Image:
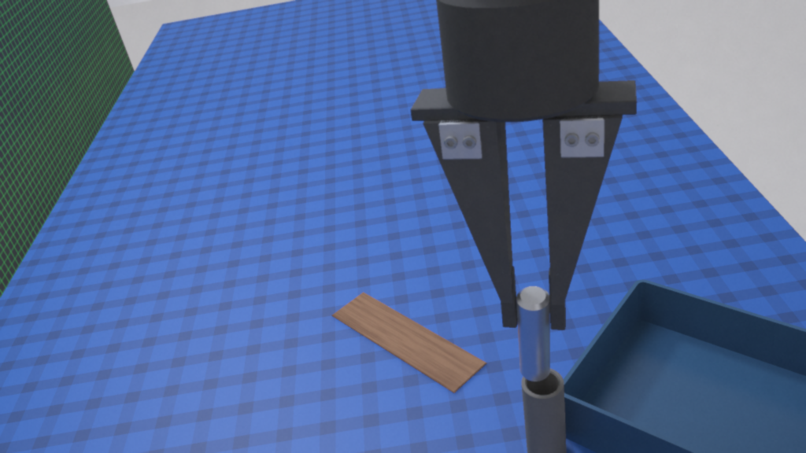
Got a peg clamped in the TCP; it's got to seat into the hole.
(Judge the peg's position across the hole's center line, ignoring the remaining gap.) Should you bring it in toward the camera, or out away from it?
In toward the camera
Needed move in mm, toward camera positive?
4.0 mm
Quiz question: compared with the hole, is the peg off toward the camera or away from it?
Away from it
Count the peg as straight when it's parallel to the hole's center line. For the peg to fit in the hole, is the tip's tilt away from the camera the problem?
Yes
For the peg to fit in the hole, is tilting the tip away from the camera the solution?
No
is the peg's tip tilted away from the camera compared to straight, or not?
yes
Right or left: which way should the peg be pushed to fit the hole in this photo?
It should be pushed to the right.
